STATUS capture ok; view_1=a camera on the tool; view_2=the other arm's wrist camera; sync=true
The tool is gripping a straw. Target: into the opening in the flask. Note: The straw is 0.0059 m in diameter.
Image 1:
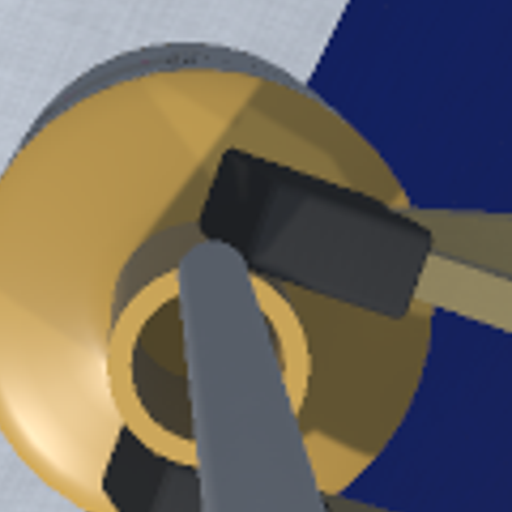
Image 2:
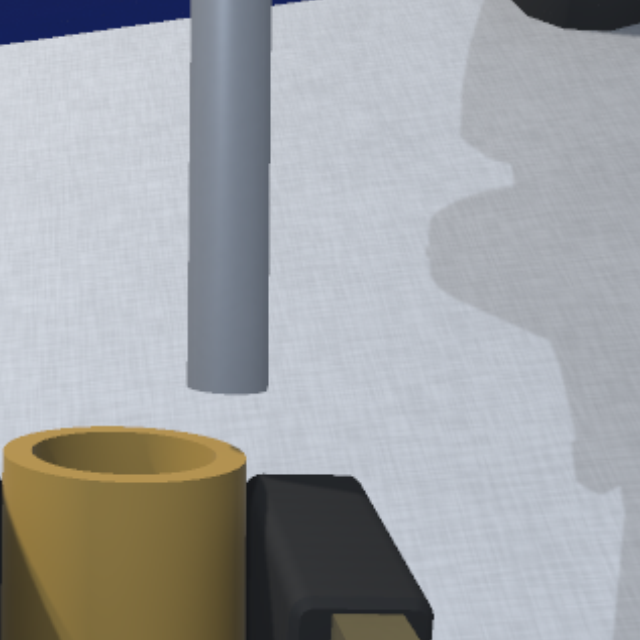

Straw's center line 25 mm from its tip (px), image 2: [230, 51]
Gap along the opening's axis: 4.3 mm
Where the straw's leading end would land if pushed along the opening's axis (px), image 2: [226, 444]
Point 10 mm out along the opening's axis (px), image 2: [125, 312]
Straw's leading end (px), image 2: [227, 387]
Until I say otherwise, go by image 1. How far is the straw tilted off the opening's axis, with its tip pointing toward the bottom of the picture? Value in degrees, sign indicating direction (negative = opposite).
0
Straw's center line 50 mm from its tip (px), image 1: [236, 388]
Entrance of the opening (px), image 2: [123, 451]
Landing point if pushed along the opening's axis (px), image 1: [211, 269]
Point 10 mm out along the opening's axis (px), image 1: [211, 387]
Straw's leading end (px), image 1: [212, 276]
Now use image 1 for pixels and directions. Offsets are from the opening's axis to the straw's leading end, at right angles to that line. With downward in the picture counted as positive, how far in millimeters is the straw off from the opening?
-8.3 mm
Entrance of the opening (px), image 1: [208, 365]
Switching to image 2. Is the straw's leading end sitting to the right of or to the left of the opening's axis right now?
Right
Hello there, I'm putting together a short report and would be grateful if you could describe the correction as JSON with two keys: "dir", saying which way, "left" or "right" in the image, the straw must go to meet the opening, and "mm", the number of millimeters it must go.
{"dir": "left", "mm": 7.5}
